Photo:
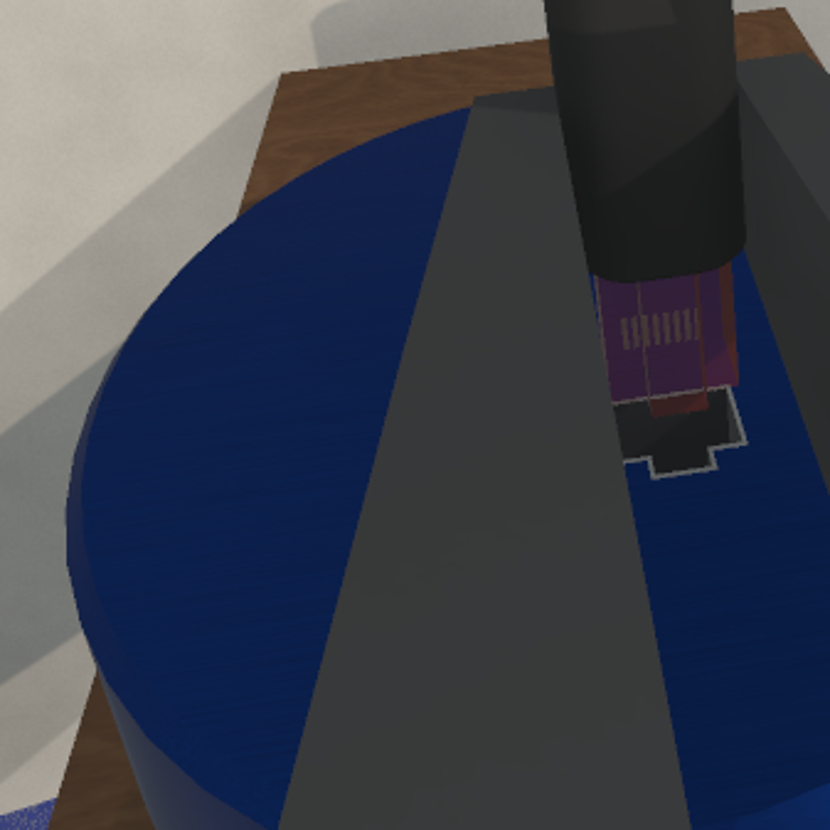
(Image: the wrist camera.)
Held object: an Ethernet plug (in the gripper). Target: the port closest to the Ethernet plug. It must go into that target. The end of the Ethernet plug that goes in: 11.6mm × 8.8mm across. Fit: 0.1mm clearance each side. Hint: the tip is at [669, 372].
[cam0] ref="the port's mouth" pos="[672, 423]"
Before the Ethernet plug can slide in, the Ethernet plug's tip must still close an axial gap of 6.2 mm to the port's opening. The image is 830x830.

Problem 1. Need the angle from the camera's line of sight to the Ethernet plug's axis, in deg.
49

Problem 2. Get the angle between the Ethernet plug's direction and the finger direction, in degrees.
90

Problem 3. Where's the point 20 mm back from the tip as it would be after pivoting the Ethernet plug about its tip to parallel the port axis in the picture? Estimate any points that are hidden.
[653, 188]

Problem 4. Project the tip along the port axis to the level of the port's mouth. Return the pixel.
[673, 423]

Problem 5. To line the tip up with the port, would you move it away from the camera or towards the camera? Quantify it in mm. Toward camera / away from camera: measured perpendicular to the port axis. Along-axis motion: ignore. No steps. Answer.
0 mm

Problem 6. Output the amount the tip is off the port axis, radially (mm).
0
